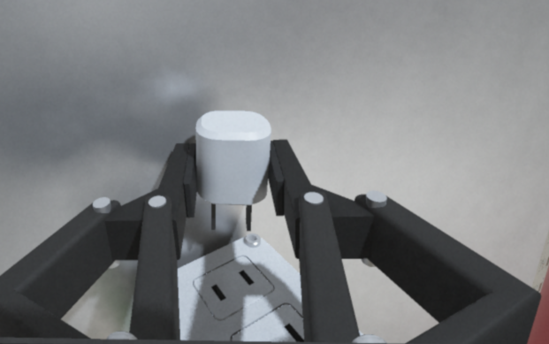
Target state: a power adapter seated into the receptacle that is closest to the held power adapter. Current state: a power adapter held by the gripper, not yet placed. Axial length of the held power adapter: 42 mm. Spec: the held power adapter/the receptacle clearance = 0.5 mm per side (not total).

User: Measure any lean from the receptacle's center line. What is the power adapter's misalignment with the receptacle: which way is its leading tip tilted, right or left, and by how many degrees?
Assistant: Left, 4 degrees
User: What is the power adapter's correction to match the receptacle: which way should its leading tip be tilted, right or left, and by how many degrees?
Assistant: Right, 4 degrees
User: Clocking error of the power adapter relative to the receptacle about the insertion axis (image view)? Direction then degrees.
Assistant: CW 32 deg
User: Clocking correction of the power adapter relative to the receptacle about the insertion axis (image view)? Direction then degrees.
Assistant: CCW 32 deg
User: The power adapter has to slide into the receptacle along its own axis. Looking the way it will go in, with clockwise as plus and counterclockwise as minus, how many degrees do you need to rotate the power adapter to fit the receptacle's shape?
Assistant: -32°
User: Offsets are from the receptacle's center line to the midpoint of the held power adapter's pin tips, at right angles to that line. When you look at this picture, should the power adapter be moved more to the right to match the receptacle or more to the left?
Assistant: left
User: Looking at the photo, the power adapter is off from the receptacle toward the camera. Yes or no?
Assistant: No
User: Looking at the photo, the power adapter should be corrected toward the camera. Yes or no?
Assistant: Yes
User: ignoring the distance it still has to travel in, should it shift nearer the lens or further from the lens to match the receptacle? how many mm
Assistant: nearer the lens, 3.6 mm
